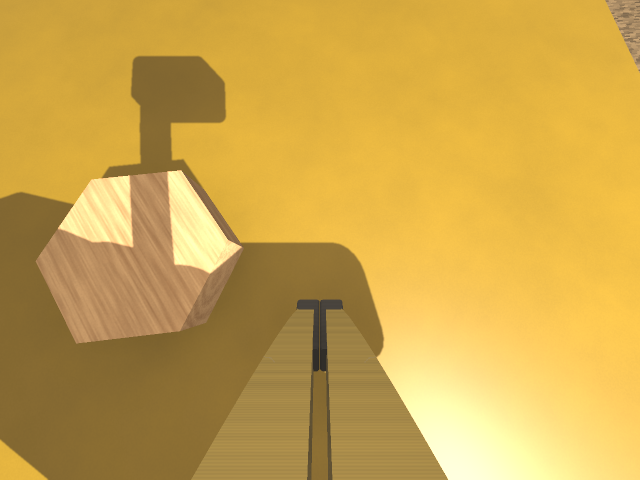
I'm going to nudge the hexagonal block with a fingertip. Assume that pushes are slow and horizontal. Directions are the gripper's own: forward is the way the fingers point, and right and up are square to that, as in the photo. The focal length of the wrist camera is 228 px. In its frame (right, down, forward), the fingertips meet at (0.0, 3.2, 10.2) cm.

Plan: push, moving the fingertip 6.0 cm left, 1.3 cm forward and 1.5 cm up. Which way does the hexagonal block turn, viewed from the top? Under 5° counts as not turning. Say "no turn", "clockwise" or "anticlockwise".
no turn
